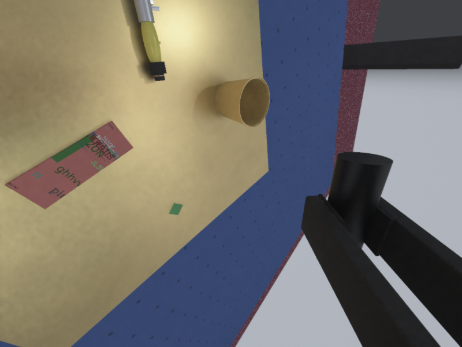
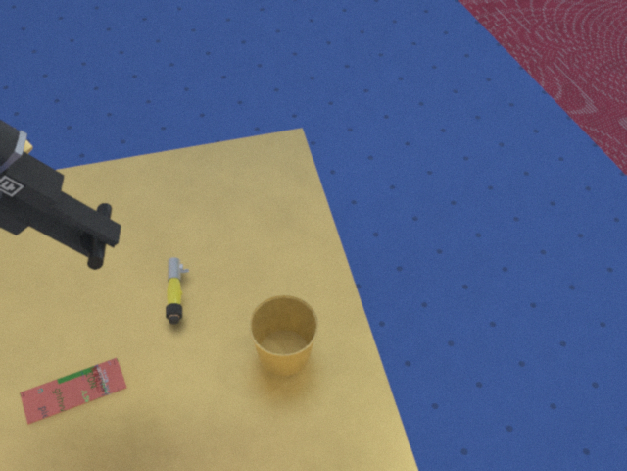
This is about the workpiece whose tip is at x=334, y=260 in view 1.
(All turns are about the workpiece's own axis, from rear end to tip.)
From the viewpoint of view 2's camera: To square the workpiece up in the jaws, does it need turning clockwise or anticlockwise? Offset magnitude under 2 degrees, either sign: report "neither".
Clockwise
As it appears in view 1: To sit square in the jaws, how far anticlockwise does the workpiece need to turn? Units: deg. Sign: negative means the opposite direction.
24
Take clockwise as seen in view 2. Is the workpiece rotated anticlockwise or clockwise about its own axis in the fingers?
Anticlockwise
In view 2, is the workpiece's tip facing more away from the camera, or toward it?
Toward
